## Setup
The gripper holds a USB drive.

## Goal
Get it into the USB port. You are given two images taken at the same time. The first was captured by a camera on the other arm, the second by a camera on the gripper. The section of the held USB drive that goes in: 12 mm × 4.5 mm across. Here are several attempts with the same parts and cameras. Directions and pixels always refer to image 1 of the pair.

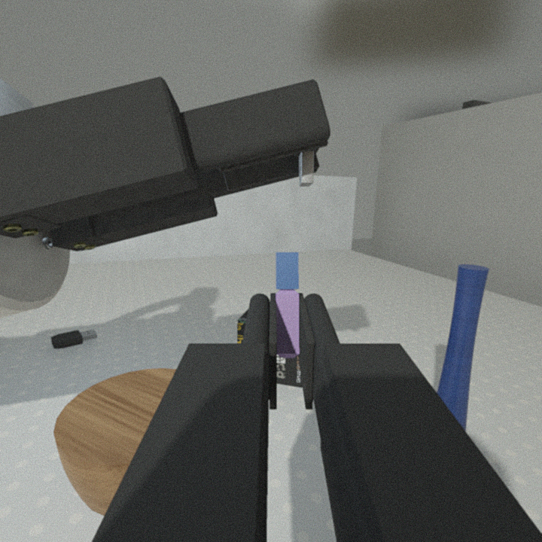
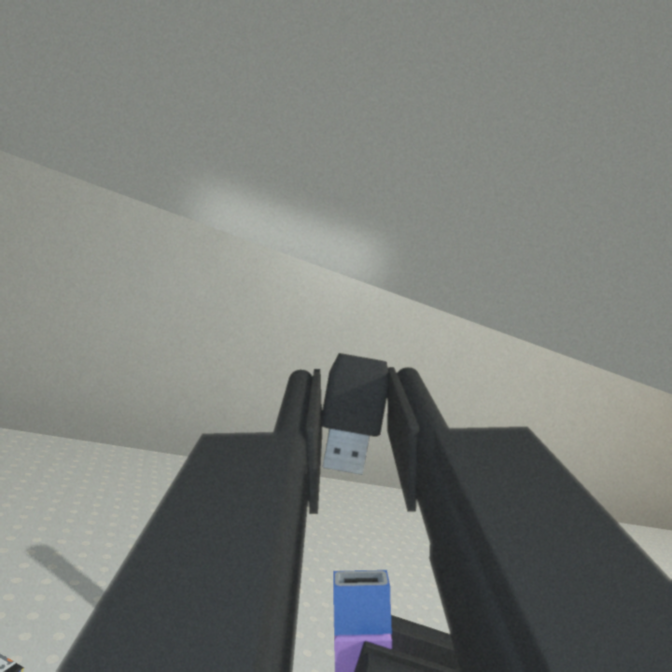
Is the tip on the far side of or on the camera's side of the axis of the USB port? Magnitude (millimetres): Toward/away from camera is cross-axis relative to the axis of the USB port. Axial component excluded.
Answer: far side, 5 mm
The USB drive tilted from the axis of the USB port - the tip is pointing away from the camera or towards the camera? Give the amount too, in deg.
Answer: away, 11.3 deg
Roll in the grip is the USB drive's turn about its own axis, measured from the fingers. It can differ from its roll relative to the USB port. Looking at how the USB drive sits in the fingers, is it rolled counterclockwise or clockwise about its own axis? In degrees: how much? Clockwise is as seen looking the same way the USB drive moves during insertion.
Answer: 0.0 deg
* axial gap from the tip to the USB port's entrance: 28 mm

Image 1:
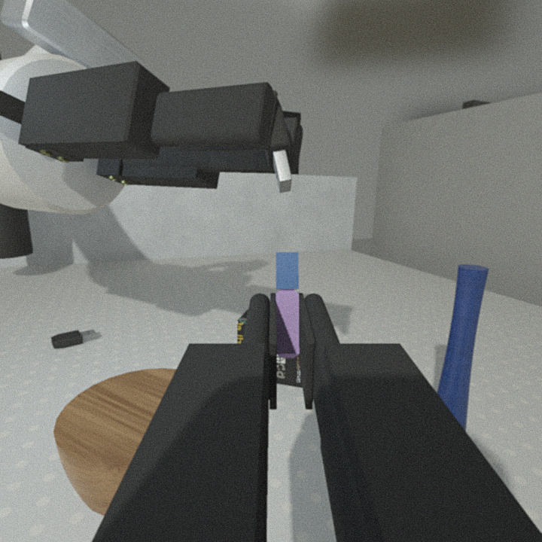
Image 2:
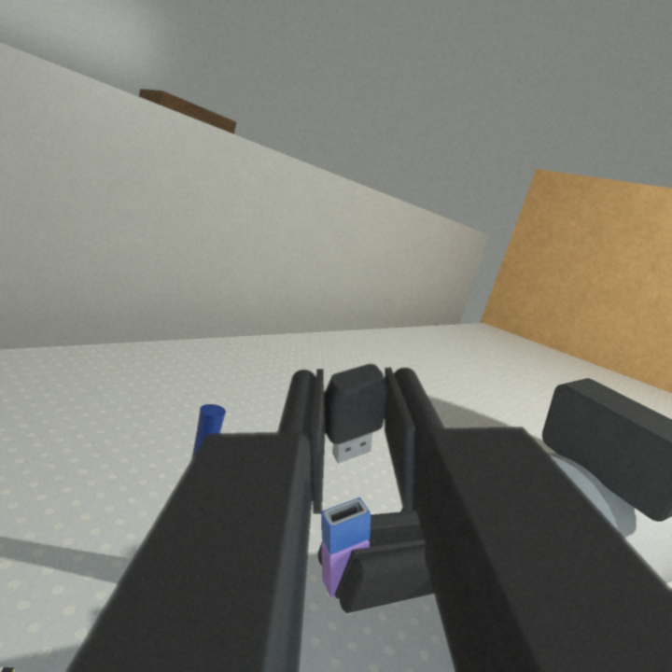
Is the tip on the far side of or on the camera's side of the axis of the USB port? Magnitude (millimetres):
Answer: camera's side, 2 mm
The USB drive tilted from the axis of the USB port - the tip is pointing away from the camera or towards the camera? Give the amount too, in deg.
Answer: towards, 3.5 deg
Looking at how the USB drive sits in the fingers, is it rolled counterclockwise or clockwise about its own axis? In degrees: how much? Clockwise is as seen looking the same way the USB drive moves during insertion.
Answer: counterclockwise, 23.9 deg
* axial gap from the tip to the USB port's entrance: 25 mm
